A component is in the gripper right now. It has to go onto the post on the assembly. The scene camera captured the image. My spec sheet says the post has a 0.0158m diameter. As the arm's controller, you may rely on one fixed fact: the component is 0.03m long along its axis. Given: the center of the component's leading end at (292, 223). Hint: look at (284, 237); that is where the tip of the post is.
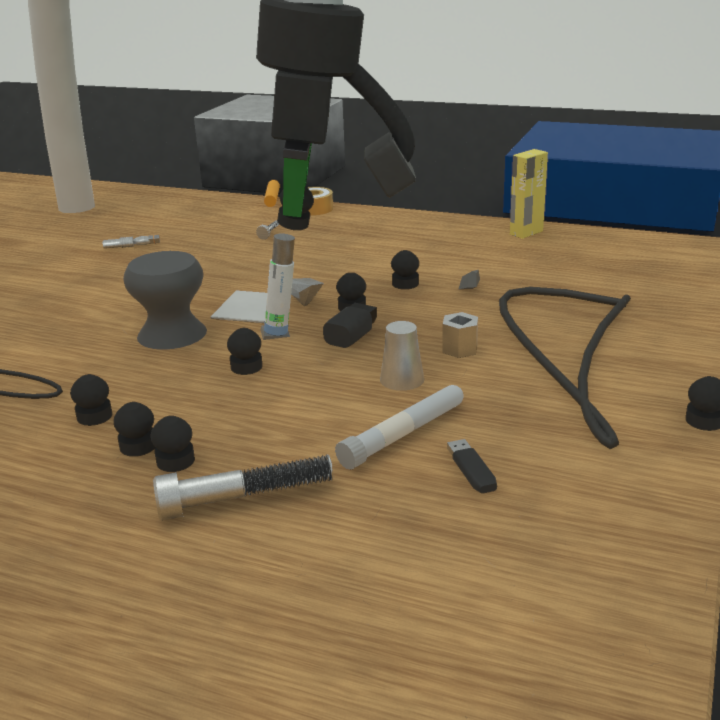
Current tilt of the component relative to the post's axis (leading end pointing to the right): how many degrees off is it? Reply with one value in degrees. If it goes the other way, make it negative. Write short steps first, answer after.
Leading end at (292, 223)
10 mm back along its center line: (294, 210)
If it were straight, that would be at (294, 209)
The difference has a component of 0.9 px to the right
At about 1.37 px/mm, that's 0.9 / 1.37 = 0.7 mm
Its rear end leans asin(0.7 / 10) = 4° that way, so its leading end points to the left
Final answer: -4
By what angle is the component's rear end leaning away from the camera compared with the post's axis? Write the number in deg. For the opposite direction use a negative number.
-9
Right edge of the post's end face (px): (294, 238)
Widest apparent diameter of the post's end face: 21 px
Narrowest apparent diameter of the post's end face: 7 px
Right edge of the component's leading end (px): (308, 225)
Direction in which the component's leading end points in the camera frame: [-0.19, 0.81, 0.56]
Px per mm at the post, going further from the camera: 0.4
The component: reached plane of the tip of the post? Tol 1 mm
No
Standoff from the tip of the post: 14.0 mm
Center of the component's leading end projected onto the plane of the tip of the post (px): (291, 241)
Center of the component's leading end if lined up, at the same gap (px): (286, 219)
